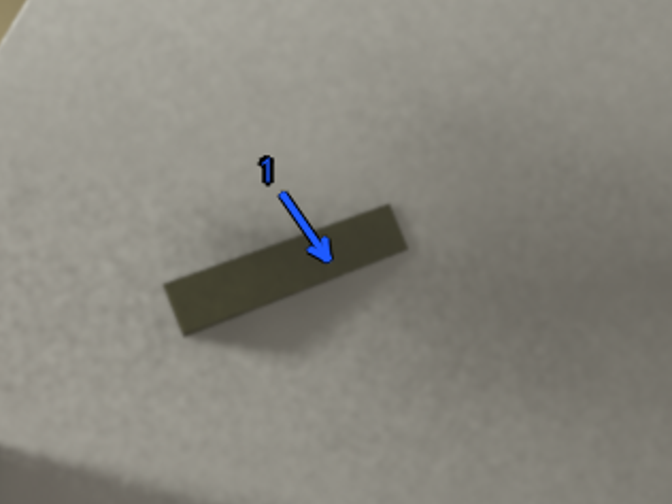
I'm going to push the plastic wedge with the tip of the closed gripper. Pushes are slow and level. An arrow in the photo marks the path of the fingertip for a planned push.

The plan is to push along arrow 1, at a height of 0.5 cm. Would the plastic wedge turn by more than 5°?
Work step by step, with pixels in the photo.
The push goes from (283, 195) to (327, 258).
In the photo, it goes mostly down.
The center of mass is at (257, 279).
The push's line passes right of the center of mass.
Pushing down, right of the center of mass, turns it clockwise.
Answer: Yes
